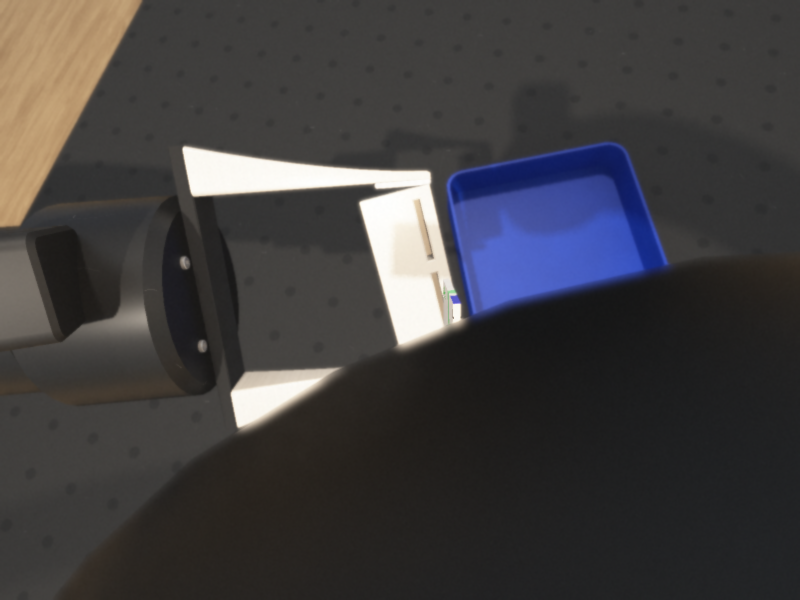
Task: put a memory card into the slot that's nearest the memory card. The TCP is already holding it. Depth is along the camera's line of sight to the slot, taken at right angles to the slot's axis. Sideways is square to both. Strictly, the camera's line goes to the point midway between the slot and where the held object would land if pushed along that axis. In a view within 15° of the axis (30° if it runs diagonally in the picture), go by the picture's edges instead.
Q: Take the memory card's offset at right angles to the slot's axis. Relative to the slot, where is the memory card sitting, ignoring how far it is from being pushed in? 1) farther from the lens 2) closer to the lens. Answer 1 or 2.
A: 2

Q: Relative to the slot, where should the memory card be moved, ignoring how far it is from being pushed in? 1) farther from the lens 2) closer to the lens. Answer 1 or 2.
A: 1

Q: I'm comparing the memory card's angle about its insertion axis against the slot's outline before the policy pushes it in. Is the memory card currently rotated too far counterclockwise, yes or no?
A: No.

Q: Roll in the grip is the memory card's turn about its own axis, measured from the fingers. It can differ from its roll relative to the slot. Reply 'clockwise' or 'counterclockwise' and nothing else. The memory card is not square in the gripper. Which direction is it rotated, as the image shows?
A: counterclockwise

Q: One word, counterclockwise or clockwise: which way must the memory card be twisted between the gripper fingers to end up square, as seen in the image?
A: clockwise
